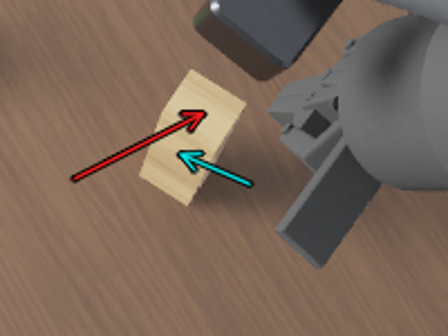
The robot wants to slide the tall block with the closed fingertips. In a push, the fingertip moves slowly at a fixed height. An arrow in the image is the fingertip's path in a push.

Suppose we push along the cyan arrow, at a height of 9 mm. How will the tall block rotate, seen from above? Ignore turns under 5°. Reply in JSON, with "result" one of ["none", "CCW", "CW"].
{"result": "CCW"}
